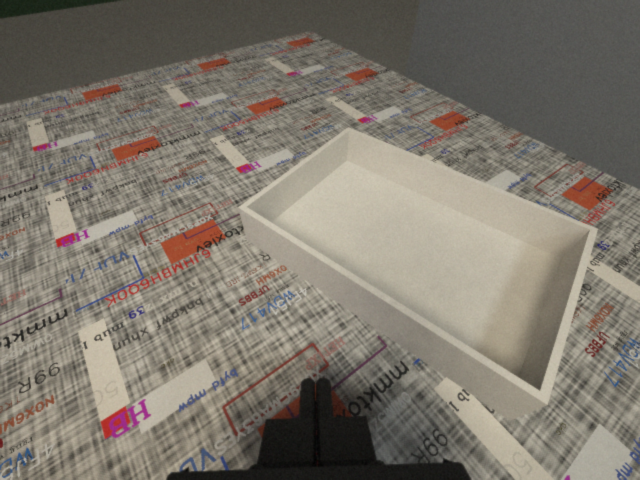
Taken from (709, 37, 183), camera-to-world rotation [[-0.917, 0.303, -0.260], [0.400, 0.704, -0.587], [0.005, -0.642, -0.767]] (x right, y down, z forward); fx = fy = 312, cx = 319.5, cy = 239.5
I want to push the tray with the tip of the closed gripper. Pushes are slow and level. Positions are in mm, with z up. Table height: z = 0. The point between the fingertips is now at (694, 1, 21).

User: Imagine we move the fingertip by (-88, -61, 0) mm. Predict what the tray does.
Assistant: It slides along with almost no turn.

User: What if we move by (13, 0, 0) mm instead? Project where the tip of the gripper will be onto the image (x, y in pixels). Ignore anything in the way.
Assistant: (289, 407)
